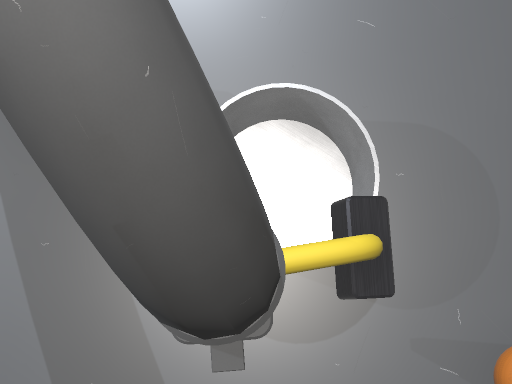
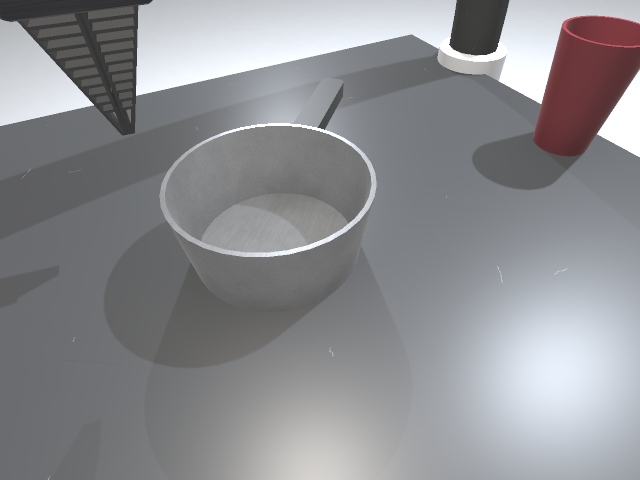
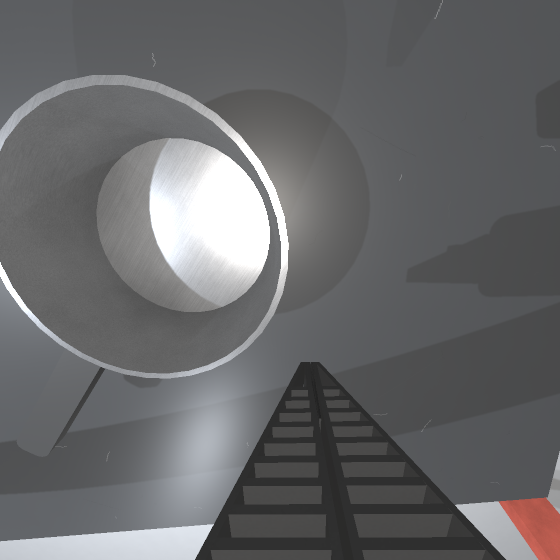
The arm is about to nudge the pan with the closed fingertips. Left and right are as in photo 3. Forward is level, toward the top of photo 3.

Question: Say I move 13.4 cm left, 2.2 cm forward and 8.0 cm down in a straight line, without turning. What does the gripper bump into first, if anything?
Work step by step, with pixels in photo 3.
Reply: Path of the gripper's tip: (309, 371) to (111, 271)
Height above the table: 9.7 cm to 1.7 cm
After 14.9 cm, a finger hits the pan at (40, 321).
Answer: The pan
